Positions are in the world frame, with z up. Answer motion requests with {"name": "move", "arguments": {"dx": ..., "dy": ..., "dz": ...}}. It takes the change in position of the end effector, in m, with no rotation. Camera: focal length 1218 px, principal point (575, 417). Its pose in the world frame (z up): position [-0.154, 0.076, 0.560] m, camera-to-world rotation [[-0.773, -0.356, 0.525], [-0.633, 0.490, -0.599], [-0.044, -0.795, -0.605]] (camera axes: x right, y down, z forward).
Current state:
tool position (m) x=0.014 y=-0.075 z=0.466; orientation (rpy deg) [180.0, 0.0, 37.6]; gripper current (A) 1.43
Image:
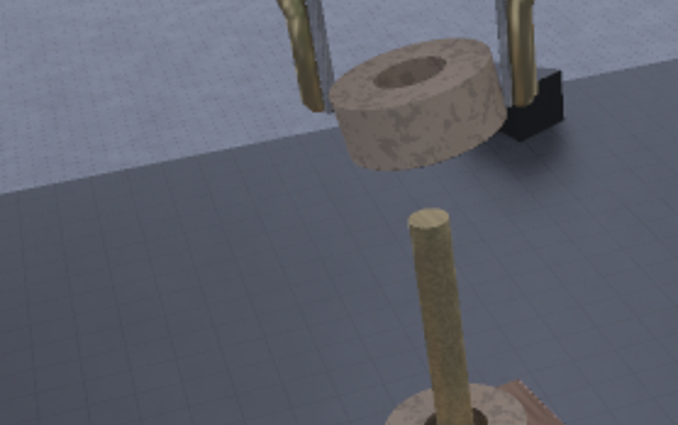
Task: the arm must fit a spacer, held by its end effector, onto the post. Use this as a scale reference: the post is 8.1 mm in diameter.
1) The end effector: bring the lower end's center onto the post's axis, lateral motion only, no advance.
{"name": "move", "arguments": {"dx": -0.005, "dy": 0.007, "dz": 0.000}}
